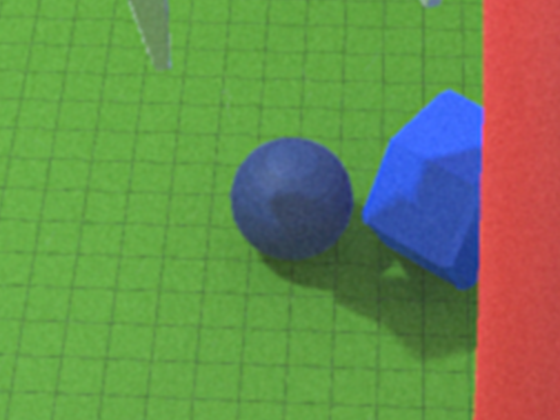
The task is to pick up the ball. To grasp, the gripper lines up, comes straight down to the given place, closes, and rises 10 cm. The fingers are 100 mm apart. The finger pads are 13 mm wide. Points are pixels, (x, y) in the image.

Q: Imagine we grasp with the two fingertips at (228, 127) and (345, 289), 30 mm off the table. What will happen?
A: It's held firmly, and lifts cleanly.
